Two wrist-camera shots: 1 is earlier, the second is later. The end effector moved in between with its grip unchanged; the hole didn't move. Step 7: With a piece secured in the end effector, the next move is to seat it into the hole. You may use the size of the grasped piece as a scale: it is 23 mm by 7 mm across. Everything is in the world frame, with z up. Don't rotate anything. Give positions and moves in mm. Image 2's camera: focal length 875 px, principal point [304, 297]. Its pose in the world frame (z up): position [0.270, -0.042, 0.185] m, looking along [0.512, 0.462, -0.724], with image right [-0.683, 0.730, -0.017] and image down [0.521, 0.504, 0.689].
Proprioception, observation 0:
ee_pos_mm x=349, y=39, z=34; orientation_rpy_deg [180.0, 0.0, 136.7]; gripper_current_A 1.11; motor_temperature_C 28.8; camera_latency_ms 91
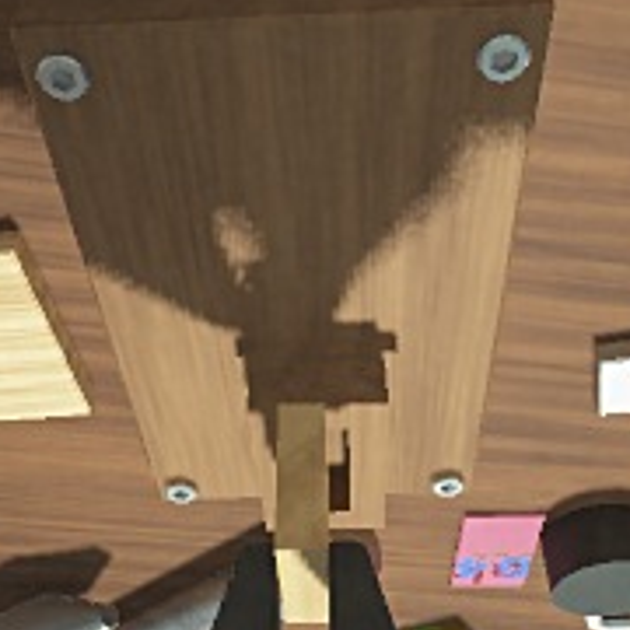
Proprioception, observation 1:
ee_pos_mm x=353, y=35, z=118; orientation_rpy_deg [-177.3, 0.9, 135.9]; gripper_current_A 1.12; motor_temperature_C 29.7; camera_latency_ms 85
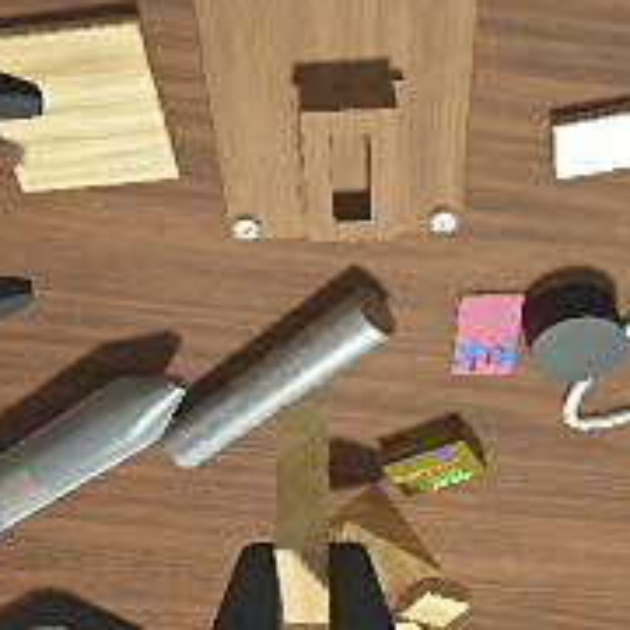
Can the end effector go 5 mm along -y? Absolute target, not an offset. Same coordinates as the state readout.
x=353, y=30, z=118
